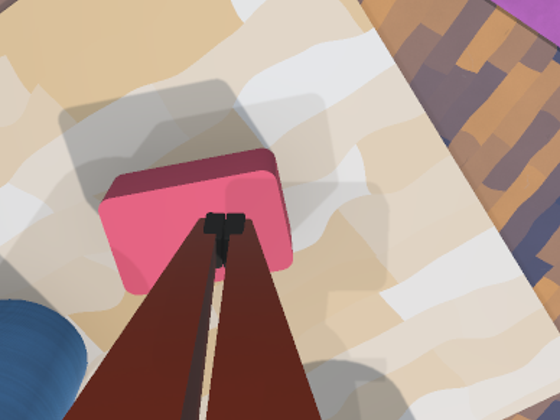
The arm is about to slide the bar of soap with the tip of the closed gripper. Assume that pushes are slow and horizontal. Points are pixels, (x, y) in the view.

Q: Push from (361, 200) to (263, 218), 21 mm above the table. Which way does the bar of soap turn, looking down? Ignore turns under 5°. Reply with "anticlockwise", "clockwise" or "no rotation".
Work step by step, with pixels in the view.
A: In the view, it goes mostly left.
The center of mass is at (200, 221). Projected to the push's height, it's at (198, 230).
The push's line passes through the center of mass.
Pushing left, through the center of mass, slides it with almost no turn.
Answer: no rotation
